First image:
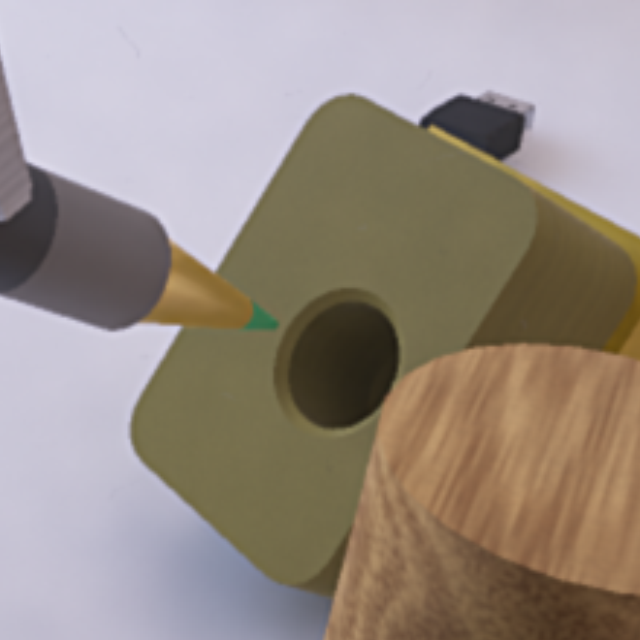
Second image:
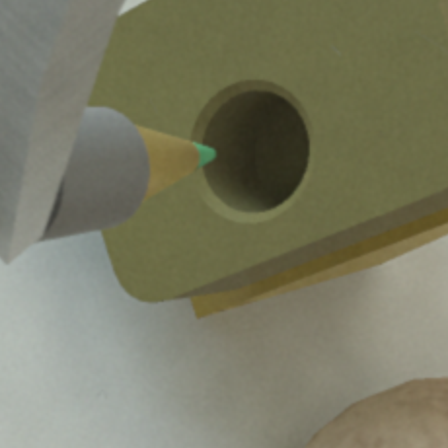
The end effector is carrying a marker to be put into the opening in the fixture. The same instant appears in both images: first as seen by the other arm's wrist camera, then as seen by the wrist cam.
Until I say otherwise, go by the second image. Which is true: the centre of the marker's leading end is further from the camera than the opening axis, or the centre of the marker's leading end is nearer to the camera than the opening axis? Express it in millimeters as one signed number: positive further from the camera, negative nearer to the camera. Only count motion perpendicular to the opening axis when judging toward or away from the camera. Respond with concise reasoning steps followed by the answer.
The second image: leading end at [211, 154], opening at [250, 152]
The first image: leading end at [274, 325], opening at [336, 362]
Let g be the gap along the axis, d the offset away from the second image's camera, and s the offset downward in the second image
s ≈ 0.4 mm
In the second image it looks 5.8 mm out along the axis: 0.42 g + 0.91 d = 5.8
In the first image it looks 9.7 mm out along the axis: 0.62 g + 0.42 d - 0.66 s = 9.7
Solving: g = 17.1 mm, d = -1.5 mm
Final answer: -1.5

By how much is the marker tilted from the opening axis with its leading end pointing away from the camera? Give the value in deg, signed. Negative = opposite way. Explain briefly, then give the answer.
If it were straight, the marker would be seen about 27° from end-on
It's seen about 28° from end-on
Its rear end leans 28 - 27 = 1° further from the camera, so its leading end points nearer to the camera
Final answer: -1

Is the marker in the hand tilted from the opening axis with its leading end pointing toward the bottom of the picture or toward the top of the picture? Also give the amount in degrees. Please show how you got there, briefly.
Leading end at [211, 154]
30 mm back along its center line: [106, 167]
If it were straight, that would be at [109, 152]
The difference has a component of 15.8 px toward the bottom of the picture
At about 7.81 px/mm, that's 15.8 / 7.81 = 2.0 mm
Its rear end leans asin(2.0 / 30) = 4° that way, so its leading end points toward the top of the picture
Final answer: Up, 4 degrees

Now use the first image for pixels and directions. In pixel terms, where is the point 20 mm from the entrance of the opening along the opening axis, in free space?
[251, 323]

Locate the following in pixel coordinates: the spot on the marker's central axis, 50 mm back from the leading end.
[21, 232]

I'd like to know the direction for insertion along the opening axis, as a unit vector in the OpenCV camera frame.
[0.70, 0.30, 0.65]

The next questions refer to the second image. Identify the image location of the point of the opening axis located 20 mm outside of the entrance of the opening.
[192, 150]

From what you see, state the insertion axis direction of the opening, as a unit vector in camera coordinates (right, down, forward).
[0.54, -0.22, 0.81]

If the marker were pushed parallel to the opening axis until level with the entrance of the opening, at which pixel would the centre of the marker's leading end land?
[258, 154]

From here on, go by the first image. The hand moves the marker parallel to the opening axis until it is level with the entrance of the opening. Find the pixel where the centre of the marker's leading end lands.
[345, 357]

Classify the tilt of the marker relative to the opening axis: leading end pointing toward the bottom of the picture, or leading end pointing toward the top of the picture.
Up

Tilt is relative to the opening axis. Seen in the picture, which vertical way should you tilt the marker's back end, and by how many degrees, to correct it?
Up, 3°
